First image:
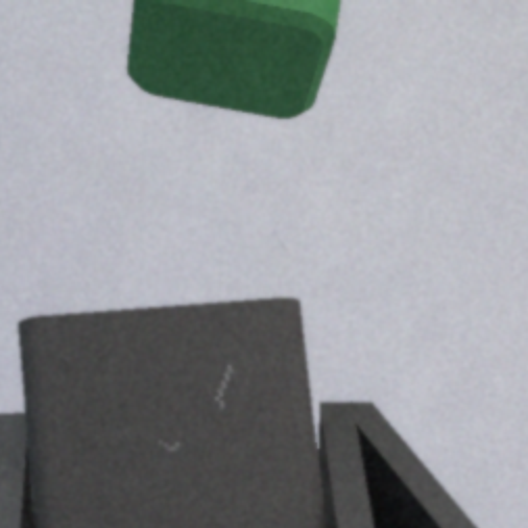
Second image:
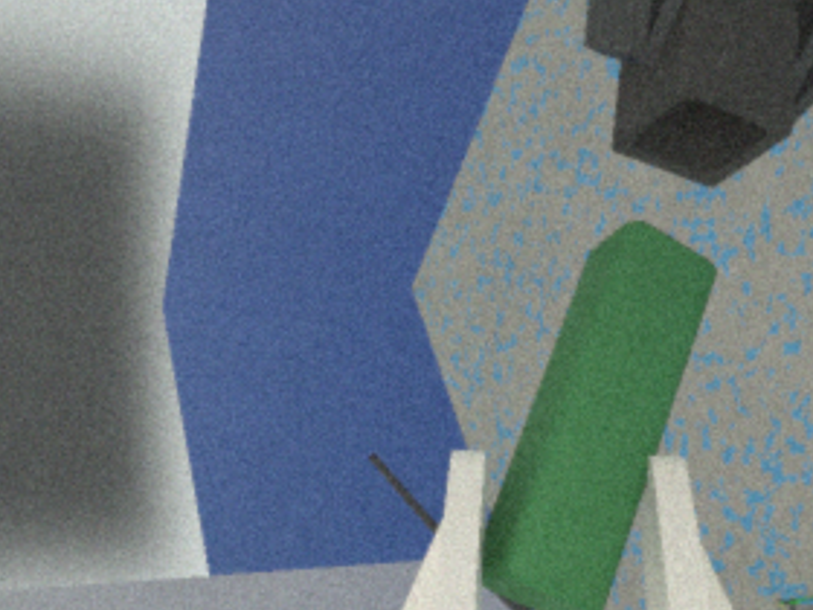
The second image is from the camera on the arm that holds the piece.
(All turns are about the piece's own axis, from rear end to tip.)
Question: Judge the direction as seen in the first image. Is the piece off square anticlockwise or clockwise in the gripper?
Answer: Anticlockwise
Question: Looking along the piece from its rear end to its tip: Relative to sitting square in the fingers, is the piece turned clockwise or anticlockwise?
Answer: Clockwise
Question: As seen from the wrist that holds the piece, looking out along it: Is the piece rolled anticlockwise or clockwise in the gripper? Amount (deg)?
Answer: 24° clockwise
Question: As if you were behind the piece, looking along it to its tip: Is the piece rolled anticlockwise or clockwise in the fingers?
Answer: Clockwise
